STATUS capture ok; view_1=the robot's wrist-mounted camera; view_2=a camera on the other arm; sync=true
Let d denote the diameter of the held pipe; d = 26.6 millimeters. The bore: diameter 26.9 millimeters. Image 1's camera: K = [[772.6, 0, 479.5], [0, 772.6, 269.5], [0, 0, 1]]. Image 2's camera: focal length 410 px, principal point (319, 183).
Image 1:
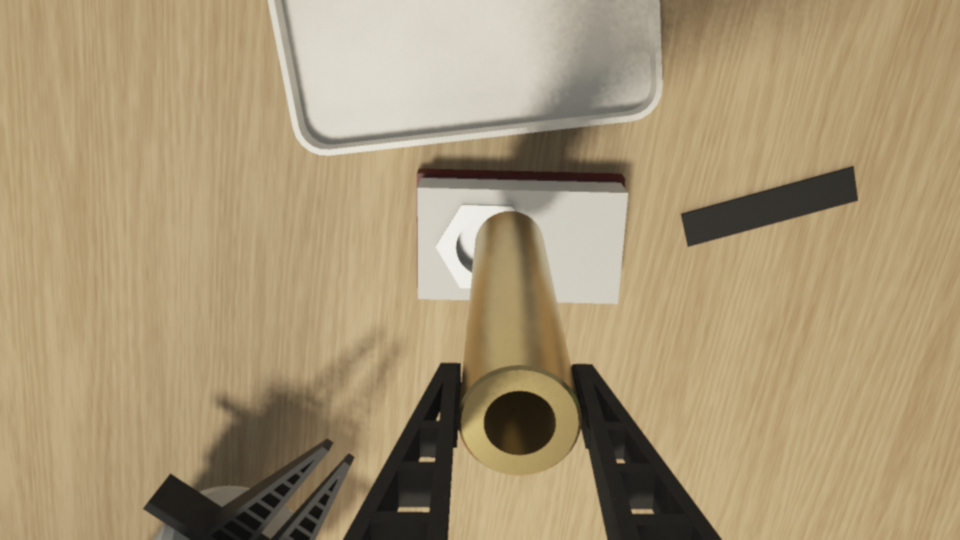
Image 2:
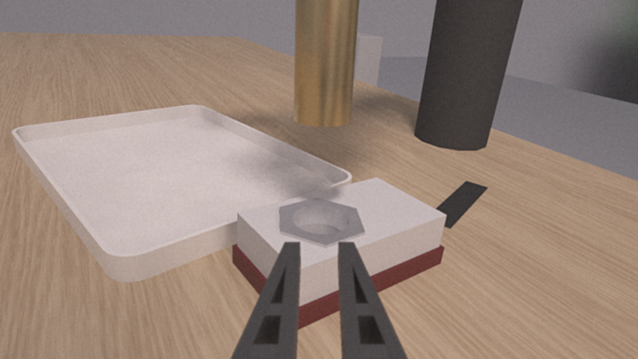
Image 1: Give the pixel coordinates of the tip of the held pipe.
(509, 244)
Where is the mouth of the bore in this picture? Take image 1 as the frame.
(485, 247)
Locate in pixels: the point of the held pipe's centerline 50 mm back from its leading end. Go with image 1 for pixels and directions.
(511, 287)
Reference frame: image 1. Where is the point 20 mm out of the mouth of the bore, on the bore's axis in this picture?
(486, 263)
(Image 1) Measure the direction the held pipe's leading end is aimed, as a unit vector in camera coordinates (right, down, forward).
[0.02, -0.31, 0.95]
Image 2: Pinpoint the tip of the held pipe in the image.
(322, 119)
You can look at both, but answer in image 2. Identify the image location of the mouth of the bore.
(320, 218)
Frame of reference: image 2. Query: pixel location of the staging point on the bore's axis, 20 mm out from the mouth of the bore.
(323, 180)
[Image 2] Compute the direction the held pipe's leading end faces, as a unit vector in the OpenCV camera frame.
[-0.04, 0.91, 0.40]
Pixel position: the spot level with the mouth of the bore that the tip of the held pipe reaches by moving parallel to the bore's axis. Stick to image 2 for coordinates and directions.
(315, 201)
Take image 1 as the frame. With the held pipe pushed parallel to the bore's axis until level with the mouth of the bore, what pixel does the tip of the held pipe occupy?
(506, 213)
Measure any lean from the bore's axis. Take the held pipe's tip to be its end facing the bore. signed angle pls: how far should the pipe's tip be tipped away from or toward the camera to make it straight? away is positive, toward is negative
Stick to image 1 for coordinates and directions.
-2.1°
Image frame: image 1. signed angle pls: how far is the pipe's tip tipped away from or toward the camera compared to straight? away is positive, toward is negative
+2.1°
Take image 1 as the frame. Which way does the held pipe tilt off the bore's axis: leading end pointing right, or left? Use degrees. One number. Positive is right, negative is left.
0.8
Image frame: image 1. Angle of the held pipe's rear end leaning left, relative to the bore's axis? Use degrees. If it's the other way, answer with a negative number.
0.8
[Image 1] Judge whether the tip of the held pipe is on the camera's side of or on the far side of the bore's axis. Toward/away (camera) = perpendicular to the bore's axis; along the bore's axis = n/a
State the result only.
camera's side
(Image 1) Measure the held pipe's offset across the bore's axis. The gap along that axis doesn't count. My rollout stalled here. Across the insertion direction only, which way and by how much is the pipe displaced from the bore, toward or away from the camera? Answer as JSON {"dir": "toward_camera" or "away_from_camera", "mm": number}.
{"dir": "toward_camera", "mm": 15.1}
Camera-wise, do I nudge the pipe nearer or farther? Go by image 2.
nearer
